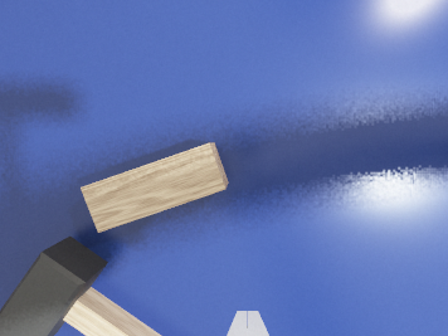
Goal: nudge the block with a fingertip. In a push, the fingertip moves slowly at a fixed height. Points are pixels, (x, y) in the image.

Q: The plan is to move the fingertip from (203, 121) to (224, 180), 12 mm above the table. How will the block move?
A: It slides, and turns clockwise by about 35° (seen from above).
